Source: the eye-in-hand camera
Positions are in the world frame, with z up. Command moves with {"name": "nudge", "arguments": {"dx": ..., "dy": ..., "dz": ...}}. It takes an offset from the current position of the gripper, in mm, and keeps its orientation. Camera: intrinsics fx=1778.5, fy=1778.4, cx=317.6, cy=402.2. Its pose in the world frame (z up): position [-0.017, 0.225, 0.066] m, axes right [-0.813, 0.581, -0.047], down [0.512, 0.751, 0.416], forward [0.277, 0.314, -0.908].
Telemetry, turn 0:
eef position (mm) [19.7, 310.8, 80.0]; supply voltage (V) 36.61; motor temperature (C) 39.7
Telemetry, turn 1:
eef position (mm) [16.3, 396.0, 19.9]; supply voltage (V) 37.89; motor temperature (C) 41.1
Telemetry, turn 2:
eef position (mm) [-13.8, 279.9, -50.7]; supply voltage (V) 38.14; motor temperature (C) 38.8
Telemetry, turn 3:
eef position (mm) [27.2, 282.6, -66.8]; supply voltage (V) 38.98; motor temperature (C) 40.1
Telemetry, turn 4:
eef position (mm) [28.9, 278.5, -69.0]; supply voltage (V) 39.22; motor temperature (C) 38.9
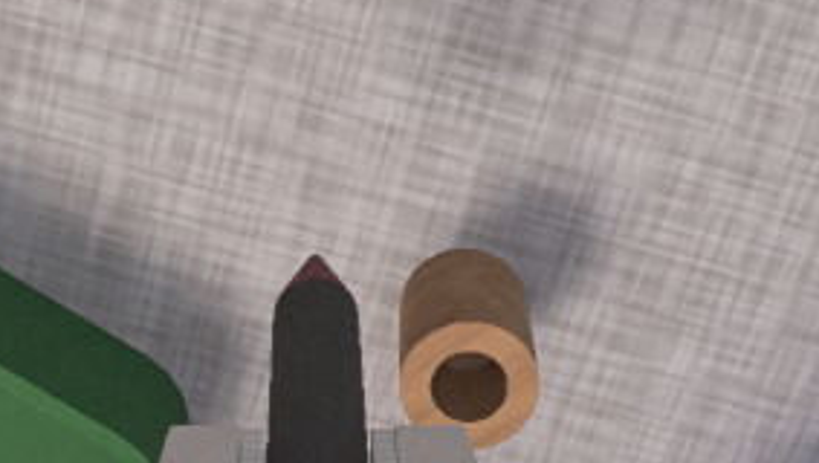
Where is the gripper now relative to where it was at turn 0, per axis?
[9.2, -32.3, -149.0]
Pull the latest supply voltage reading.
39.22 V
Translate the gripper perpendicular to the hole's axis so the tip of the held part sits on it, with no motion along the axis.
{"name": "nudge", "arguments": {"dx": -4.3, "dy": 25.2, "dz": 0.0}}
